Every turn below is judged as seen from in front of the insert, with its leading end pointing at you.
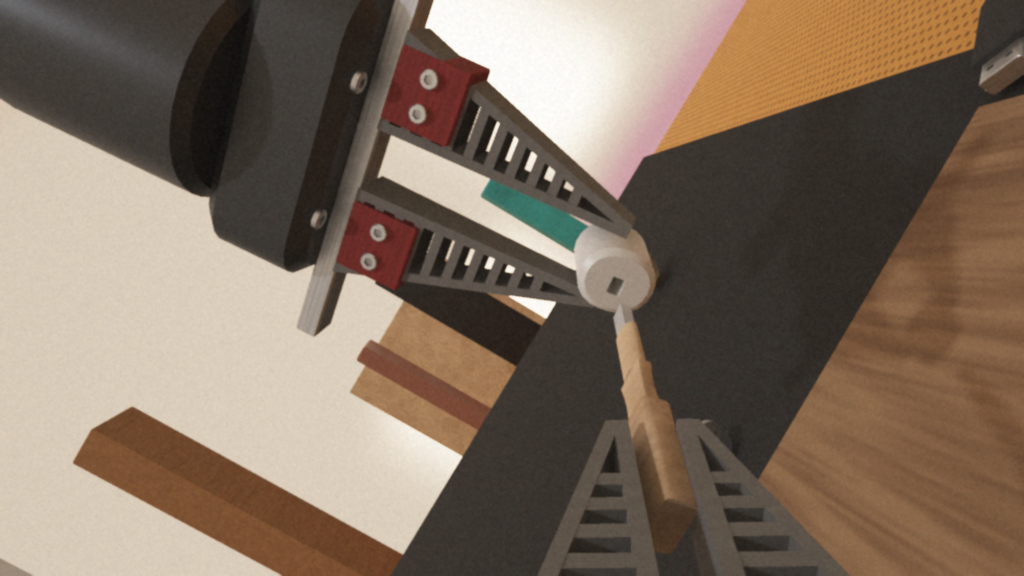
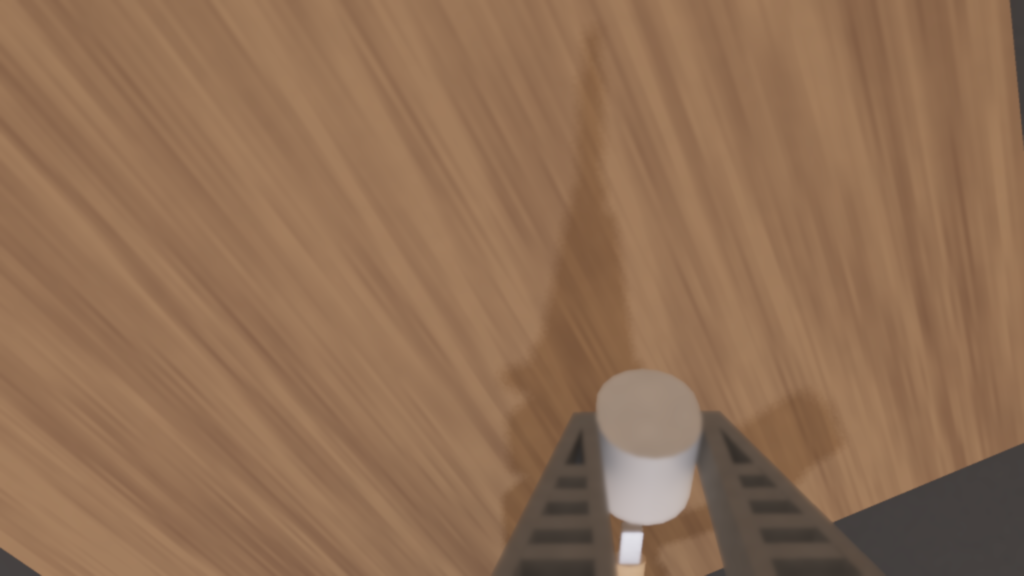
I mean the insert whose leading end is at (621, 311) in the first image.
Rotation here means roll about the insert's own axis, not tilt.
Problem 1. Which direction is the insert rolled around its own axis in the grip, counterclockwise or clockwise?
Counterclockwise
